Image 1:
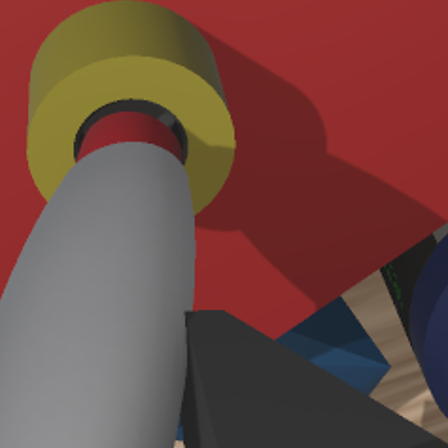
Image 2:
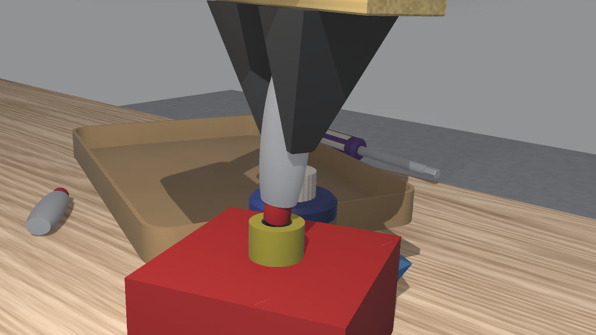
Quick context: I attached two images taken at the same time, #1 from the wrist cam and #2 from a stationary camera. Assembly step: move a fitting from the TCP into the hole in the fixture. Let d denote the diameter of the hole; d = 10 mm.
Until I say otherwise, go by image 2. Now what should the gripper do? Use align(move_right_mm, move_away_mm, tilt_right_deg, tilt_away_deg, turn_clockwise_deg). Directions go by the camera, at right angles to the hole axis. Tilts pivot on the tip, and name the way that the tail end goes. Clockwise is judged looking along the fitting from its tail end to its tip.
align(0.0, 0.0, -4, 10, 0)
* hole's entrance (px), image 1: (130, 149)
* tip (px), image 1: (132, 154)
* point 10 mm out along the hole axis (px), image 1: (137, 207)
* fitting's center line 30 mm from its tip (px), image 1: (80, 364)
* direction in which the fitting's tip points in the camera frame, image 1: [0.17, -0.44, 0.88]
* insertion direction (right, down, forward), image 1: [-0.01, -0.46, 0.89]
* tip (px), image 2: (276, 218)
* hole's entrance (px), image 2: (276, 221)
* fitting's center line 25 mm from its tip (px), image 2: (283, 154)
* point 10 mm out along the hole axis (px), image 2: (277, 194)
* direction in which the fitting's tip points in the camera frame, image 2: [-0.11, 0.89, 0.43]
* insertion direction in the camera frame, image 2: [-0.03, 0.96, 0.28]
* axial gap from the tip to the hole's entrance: 1.0 mm
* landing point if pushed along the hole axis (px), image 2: (276, 221)
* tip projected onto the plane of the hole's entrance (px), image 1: (131, 149)
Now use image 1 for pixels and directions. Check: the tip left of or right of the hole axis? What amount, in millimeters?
right, 0.1 mm
